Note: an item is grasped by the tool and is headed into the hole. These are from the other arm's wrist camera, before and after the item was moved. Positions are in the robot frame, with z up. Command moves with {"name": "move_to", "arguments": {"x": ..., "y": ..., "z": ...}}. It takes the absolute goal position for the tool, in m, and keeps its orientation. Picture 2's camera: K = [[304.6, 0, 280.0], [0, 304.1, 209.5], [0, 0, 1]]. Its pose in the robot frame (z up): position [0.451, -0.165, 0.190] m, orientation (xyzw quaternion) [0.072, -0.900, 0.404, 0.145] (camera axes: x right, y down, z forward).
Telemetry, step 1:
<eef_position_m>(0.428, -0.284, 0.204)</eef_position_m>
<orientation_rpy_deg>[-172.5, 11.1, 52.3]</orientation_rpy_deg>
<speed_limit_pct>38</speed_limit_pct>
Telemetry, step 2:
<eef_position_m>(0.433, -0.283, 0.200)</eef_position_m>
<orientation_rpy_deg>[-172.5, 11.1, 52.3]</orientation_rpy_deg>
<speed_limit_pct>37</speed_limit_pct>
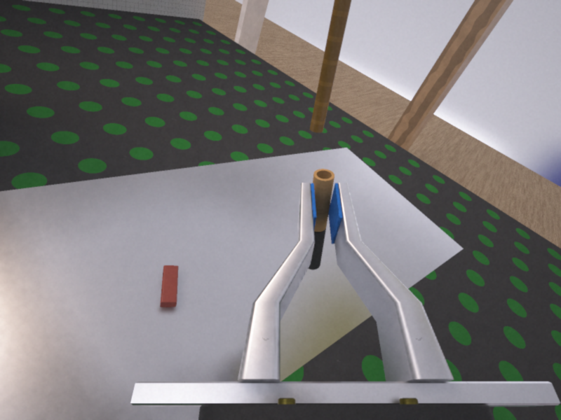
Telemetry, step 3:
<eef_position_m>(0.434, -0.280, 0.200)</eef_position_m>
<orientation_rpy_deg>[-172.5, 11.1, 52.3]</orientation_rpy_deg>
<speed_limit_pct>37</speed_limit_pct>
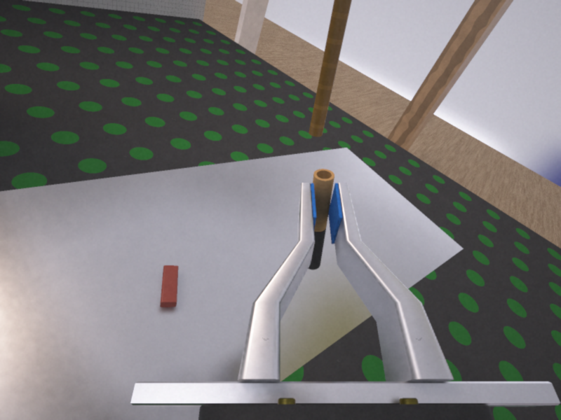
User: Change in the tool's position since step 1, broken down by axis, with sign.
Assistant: (0.006, 0.004, -0.004)

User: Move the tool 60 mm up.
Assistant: {"name": "move_to", "arguments": {"x": 0.434, "y": -0.280, "z": 0.260}}

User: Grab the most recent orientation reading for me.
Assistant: [-172.5, 11.1, 52.3]
